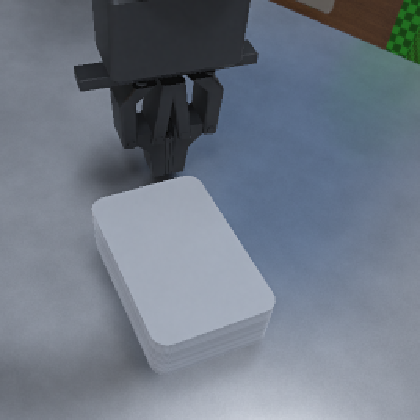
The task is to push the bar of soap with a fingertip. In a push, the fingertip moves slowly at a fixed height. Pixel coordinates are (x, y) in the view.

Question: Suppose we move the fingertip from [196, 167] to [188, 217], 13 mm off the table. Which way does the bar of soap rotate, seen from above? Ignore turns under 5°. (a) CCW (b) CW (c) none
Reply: c
